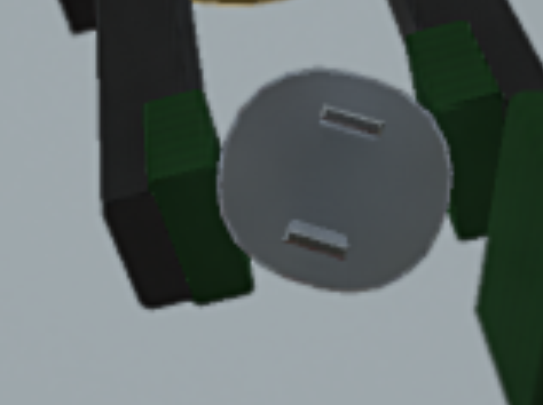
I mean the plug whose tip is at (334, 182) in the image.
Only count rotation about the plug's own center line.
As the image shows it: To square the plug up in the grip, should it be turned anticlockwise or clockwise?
Anticlockwise
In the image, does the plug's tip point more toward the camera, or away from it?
Toward
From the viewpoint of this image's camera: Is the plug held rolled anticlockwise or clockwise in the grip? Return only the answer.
Clockwise
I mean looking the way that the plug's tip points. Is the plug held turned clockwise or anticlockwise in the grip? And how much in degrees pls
Anticlockwise, 31°
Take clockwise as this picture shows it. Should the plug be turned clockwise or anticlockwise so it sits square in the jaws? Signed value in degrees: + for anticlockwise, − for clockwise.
31
